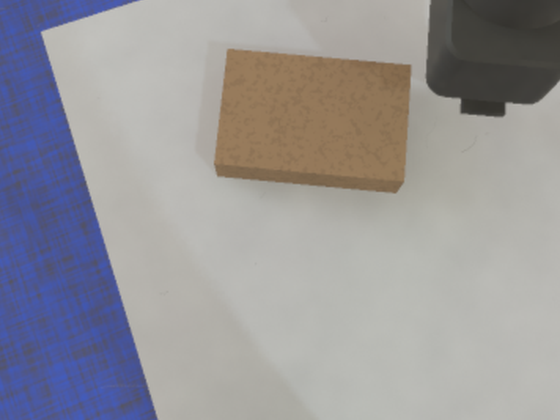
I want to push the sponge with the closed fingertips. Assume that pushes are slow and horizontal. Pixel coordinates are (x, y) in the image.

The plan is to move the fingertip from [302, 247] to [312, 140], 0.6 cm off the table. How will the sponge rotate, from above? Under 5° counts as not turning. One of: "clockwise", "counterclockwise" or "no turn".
no turn
